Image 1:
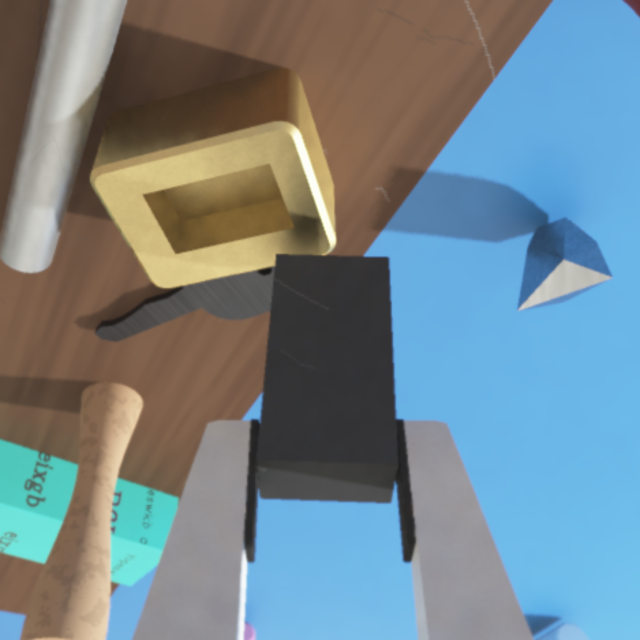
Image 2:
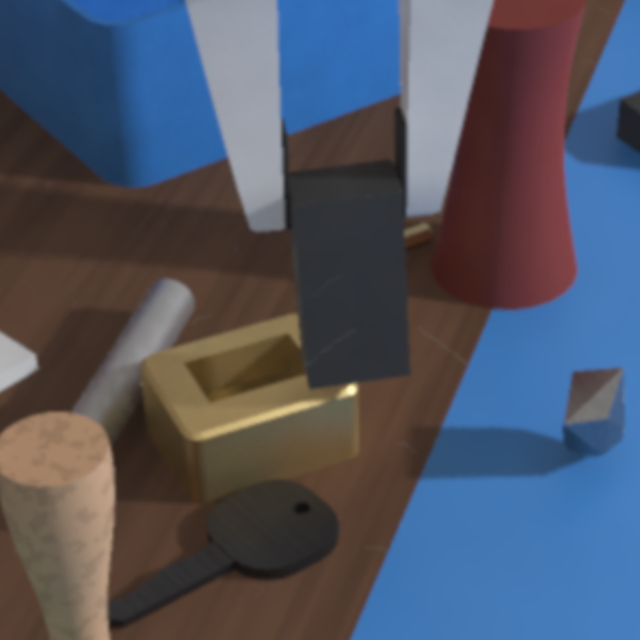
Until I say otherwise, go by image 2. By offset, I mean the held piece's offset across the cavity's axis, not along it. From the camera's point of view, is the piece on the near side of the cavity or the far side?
The near side.
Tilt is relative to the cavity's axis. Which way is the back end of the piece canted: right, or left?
It's canted left.
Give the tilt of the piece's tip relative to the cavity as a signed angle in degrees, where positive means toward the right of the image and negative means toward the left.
+2°
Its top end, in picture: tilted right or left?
left
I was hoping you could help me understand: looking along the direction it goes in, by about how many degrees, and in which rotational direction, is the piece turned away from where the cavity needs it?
16° clockwise
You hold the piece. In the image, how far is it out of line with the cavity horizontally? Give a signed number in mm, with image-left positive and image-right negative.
-23.7 mm
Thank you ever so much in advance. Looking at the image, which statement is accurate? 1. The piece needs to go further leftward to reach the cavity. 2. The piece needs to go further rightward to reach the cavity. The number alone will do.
1
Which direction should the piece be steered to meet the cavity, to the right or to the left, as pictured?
It should be steered to the left.
